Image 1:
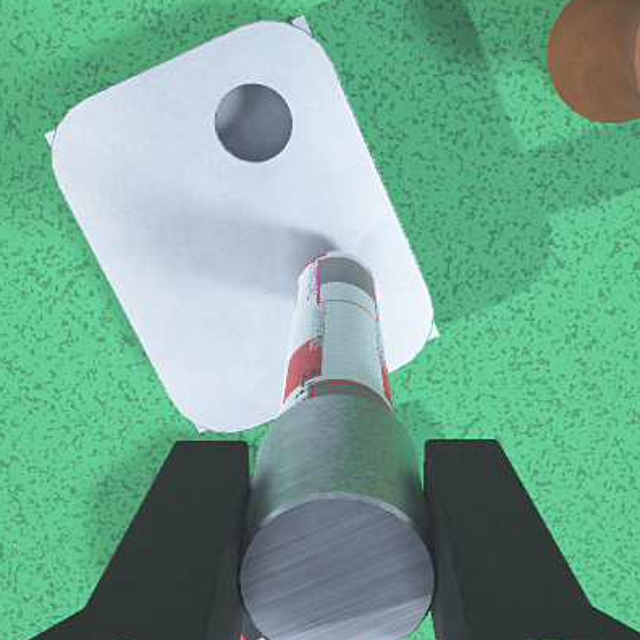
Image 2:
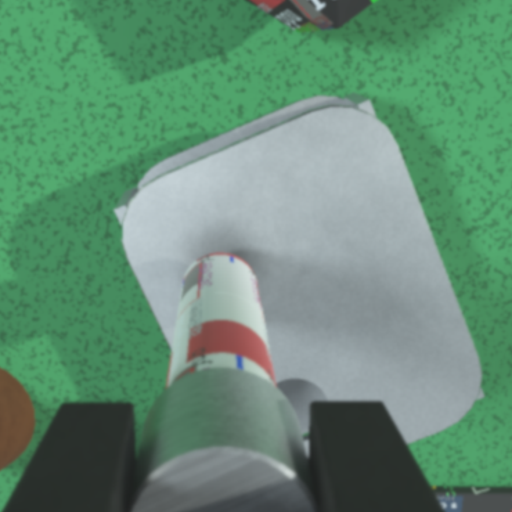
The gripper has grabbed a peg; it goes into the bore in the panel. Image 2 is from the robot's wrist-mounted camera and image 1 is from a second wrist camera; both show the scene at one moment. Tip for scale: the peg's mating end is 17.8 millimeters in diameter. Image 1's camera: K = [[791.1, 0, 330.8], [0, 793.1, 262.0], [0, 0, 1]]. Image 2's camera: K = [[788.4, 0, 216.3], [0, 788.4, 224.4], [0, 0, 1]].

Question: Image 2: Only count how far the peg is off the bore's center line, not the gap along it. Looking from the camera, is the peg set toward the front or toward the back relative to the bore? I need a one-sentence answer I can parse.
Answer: It is set toward the front.

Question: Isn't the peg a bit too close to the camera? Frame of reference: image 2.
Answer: Yes

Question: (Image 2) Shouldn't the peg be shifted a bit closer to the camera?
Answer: No

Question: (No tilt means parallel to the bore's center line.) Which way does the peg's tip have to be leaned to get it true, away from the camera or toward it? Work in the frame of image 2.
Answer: Toward

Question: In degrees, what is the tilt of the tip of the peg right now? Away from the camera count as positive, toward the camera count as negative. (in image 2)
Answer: +3°

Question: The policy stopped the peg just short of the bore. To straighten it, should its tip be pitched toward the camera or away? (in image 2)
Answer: Its tip should be pitched toward the camera.

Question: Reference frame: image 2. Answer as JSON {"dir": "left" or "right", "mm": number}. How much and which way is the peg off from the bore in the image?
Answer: {"dir": "left", "mm": 14}
